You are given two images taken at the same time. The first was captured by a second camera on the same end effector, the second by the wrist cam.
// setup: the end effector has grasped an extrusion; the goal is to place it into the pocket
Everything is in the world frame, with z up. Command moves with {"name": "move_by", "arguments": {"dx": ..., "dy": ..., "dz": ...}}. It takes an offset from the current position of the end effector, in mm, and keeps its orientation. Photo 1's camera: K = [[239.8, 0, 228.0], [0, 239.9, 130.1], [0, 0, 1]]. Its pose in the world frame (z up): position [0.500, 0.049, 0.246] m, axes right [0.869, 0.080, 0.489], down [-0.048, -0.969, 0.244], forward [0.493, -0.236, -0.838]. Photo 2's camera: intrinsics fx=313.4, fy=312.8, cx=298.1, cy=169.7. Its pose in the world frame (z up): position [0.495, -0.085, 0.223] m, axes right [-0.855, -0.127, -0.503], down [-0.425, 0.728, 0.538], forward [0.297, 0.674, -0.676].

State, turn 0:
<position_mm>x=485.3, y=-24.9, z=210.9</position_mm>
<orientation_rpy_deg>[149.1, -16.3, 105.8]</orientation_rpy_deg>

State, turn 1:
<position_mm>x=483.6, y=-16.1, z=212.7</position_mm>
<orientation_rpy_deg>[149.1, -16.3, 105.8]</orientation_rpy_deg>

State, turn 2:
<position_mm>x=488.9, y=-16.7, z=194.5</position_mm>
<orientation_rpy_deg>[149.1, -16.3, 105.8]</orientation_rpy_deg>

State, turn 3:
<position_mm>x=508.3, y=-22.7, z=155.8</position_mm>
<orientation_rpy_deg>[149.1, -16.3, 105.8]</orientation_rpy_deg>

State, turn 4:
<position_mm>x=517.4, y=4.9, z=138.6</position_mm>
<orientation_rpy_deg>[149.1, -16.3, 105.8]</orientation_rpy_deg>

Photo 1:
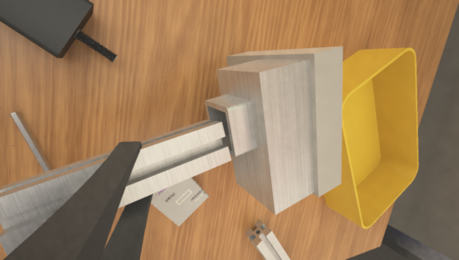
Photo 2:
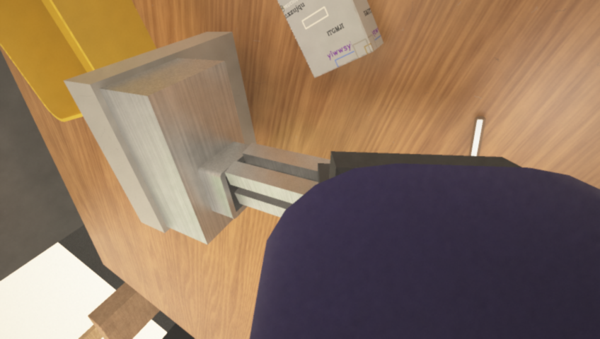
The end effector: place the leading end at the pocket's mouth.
{"name": "move_by", "arguments": {"dx": 0.2, "dy": 6.0, "dz": -0.1}}

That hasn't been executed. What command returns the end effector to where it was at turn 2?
{"name": "move_by", "arguments": {"dx": -28.5, "dy": -21.6, "dz": 55.9}}
